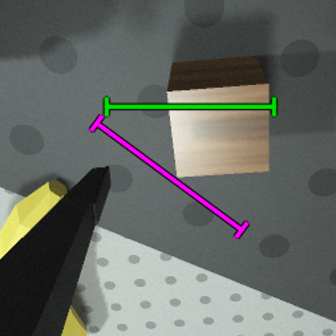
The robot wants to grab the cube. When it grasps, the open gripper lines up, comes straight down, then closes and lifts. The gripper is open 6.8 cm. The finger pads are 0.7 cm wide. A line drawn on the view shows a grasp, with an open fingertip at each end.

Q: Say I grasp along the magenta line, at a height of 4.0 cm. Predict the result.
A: The fingers miss it, and close on air.
